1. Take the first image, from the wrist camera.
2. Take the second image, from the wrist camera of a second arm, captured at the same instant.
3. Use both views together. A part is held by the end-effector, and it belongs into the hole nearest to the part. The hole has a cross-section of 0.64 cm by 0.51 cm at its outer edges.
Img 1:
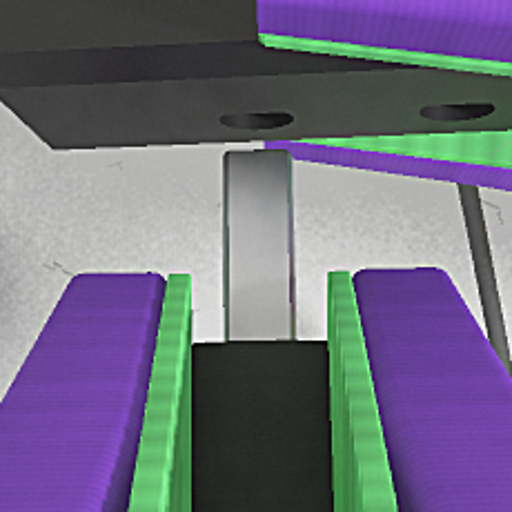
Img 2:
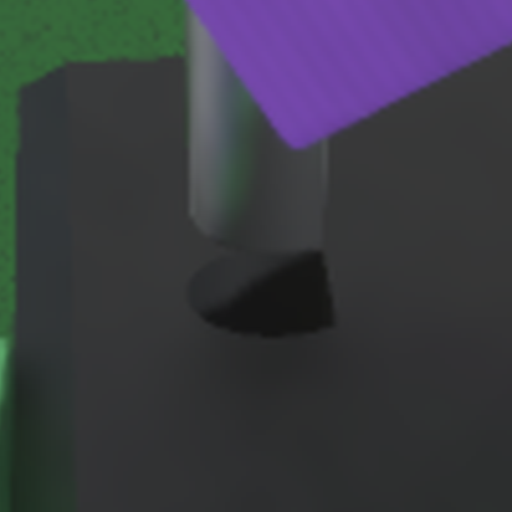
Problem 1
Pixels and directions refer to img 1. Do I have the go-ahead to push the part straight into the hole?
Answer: No. Twist the part 6 degrees anticlockwise, as seen from its back end. Then slide it straight in.
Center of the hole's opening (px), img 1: x=256, y=119
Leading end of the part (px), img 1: x=257, y=154
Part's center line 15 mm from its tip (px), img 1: x=260, y=334
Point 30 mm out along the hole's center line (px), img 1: x=262, y=489
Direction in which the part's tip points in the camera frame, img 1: [-0.02, -0.95, 0.31]
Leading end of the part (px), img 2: x=275, y=214
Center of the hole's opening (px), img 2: x=276, y=290
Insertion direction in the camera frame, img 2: [0.01, 0.92, 0.39]
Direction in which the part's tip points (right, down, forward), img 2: [0.01, 0.92, 0.39]
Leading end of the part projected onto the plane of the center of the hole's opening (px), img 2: x=276, y=290
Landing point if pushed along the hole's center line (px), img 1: x=256, y=119
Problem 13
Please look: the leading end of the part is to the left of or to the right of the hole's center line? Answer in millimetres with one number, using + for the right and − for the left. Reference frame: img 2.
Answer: 0.0
